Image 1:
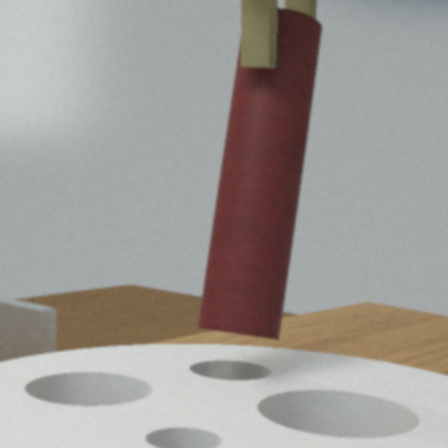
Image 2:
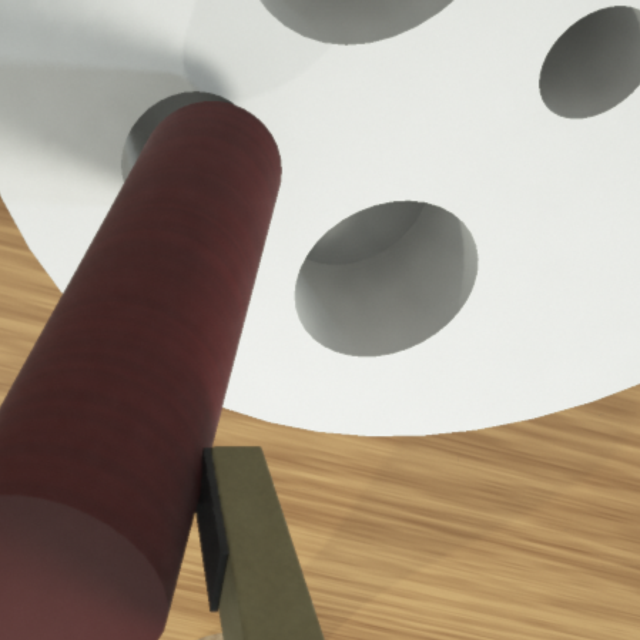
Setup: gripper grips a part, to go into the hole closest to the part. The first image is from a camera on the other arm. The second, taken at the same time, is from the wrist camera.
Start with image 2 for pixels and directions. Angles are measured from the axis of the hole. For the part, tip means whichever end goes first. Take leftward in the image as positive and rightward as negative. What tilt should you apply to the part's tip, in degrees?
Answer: 12.4°

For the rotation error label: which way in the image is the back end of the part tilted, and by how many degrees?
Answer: Left, 12.4°

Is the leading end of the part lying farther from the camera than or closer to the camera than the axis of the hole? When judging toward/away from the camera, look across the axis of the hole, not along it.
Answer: closer

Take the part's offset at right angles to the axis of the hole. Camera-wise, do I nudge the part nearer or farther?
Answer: farther

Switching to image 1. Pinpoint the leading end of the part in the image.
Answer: [238, 334]

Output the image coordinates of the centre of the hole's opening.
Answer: [230, 369]

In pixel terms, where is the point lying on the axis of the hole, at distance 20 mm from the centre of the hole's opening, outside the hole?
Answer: [233, 317]

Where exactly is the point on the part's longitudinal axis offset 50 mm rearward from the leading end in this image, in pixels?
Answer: [257, 199]

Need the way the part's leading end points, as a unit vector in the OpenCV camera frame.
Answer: [-0.14, 0.99, 0.07]

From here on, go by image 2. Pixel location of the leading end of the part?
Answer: [209, 174]

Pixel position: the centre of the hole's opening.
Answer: [189, 162]

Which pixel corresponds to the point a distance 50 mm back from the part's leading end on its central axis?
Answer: [162, 292]

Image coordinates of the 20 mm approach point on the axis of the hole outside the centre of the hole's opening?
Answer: [193, 201]

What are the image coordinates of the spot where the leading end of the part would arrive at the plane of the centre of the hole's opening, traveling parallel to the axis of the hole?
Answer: [205, 147]

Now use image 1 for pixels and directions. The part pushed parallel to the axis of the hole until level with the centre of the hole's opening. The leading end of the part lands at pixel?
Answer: [235, 373]
